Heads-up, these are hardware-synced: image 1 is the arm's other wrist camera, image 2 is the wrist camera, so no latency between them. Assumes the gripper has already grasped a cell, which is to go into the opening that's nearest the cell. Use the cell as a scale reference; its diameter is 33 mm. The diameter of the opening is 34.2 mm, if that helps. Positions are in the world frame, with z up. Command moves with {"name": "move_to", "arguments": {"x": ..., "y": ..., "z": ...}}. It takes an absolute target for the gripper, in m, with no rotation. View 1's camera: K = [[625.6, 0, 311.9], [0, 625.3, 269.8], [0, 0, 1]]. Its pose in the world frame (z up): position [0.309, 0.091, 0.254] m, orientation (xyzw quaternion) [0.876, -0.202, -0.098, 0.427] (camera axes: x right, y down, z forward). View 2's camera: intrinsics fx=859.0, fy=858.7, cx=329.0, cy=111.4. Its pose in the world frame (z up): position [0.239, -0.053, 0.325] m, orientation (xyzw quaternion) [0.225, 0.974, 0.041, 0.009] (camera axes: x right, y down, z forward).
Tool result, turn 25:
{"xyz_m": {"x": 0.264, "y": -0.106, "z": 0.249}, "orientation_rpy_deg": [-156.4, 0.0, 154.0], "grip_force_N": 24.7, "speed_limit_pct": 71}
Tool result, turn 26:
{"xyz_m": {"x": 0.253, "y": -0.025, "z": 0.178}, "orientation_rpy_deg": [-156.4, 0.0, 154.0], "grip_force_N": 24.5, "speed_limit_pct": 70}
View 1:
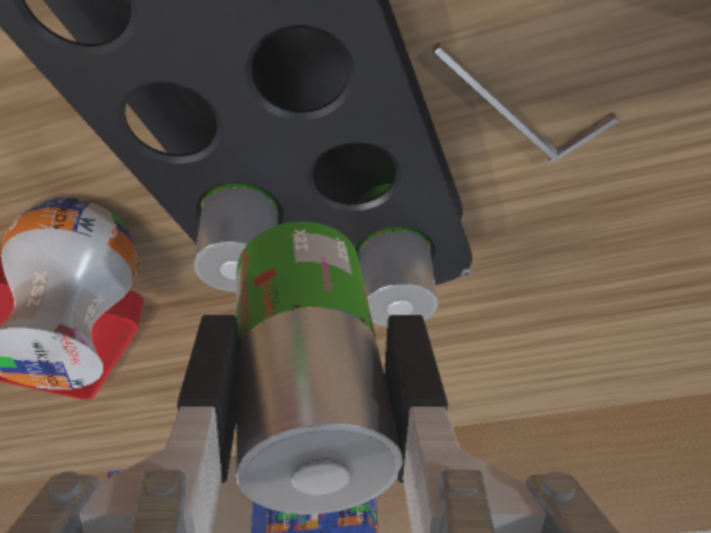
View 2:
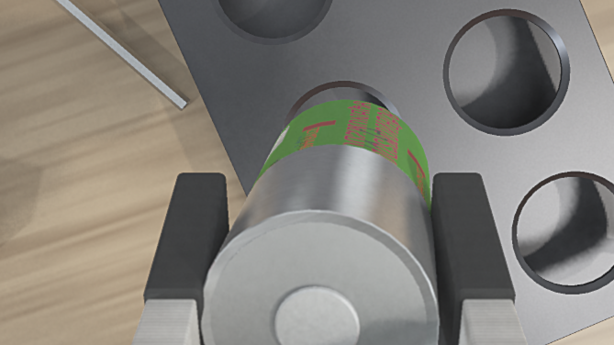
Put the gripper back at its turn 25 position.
{"name": "move_to", "arguments": {"x": 0.264, "y": -0.106, "z": 0.249}}
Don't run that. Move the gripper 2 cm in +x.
{"name": "move_to", "arguments": {"x": 0.273, "y": -0.025, "z": 0.178}}
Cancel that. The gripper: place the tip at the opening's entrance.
{"name": "move_to", "arguments": {"x": 0.254, "y": -0.022, "z": 0.095}}
